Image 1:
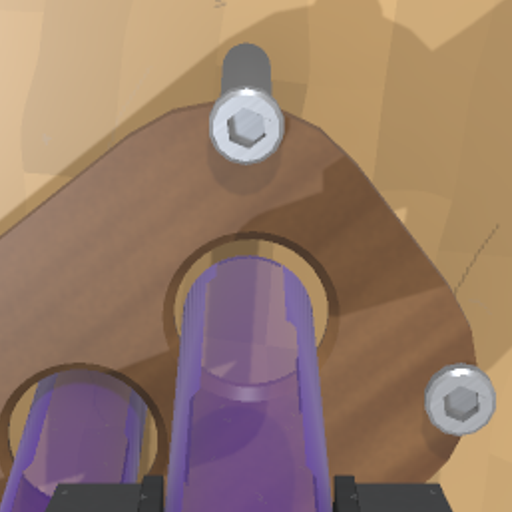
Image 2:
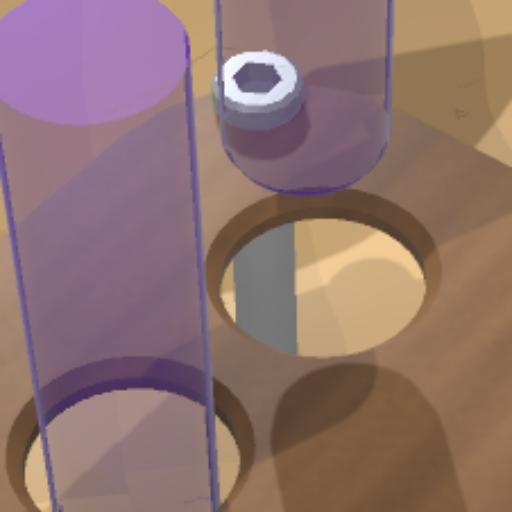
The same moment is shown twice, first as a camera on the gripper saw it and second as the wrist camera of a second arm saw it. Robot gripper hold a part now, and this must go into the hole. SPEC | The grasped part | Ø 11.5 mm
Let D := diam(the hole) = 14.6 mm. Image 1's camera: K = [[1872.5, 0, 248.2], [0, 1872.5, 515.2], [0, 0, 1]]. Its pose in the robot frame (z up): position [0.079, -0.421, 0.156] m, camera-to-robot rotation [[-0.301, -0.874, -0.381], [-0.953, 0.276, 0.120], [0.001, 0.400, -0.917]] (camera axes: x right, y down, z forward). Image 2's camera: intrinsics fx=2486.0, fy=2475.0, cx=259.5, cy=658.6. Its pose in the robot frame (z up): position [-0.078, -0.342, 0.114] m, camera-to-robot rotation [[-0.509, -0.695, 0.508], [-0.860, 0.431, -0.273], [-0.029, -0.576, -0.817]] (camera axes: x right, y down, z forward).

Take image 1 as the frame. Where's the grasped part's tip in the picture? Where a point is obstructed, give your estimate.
(247, 314)

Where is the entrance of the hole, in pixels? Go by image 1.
(251, 318)

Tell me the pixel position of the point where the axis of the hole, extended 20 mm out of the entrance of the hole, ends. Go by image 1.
(251, 390)

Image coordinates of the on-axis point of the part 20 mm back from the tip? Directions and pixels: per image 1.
(248, 397)

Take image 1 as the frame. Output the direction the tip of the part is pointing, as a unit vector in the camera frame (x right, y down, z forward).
[0.00, -0.43, 0.90]

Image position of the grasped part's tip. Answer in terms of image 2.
(305, 141)

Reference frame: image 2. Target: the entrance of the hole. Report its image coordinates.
(322, 270)

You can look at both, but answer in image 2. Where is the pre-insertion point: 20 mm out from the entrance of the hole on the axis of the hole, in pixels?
(320, 49)

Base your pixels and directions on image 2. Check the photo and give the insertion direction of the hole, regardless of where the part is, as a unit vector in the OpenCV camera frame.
[0.03, 0.58, 0.82]

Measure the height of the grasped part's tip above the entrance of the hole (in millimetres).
9.3

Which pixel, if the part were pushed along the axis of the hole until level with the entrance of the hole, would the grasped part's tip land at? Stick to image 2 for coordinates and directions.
(307, 238)

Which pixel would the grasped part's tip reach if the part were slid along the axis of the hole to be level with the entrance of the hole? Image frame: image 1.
(247, 284)

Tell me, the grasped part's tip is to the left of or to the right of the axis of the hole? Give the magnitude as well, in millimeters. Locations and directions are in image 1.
0.3 mm left

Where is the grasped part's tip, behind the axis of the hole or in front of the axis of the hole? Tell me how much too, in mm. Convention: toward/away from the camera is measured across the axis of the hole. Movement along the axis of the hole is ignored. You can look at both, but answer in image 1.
3.3 mm in front

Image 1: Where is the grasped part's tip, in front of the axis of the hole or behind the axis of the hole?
in front

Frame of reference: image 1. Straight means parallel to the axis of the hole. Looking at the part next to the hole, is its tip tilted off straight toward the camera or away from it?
Its tip is tilted off toward the camera.
